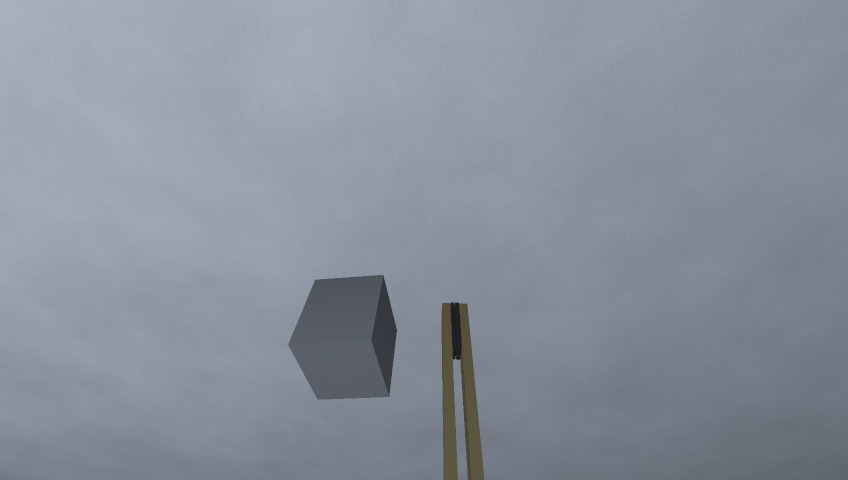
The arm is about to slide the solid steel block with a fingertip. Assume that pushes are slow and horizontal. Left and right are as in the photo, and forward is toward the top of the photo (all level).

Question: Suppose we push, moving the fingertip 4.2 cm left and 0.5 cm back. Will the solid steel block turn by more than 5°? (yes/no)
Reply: yes
